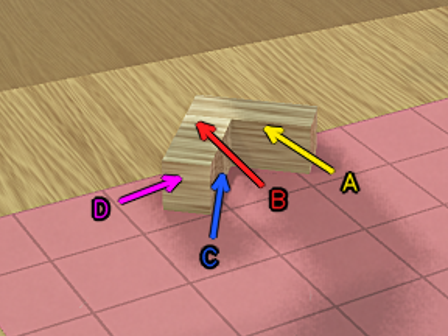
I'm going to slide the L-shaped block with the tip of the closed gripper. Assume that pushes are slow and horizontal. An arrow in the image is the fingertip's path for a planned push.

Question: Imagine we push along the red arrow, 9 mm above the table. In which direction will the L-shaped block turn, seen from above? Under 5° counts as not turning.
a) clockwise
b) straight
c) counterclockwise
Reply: c
